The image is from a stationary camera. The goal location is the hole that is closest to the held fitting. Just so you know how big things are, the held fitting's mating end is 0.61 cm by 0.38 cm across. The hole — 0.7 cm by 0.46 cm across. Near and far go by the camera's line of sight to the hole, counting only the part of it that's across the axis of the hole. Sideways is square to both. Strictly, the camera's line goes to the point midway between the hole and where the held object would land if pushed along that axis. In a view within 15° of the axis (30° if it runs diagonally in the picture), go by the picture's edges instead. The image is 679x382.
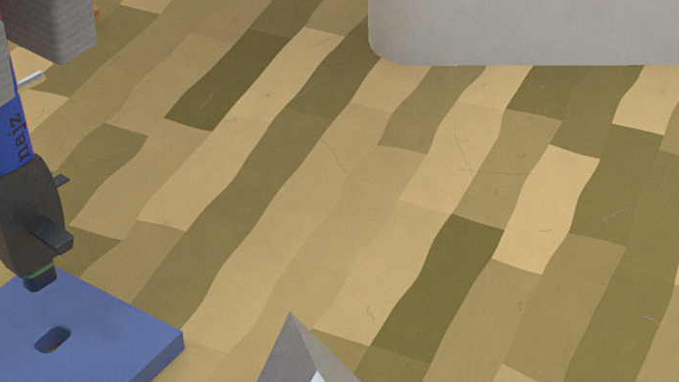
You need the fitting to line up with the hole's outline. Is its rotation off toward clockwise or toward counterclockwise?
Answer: It's off toward clockwise.

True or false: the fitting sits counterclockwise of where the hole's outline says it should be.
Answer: False.

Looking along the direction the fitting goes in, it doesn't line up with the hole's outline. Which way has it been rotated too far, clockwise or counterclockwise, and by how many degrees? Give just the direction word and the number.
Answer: clockwise 9

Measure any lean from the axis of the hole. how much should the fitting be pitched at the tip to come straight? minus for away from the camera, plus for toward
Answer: -2°

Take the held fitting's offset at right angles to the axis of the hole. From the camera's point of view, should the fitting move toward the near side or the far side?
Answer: Toward the far side.
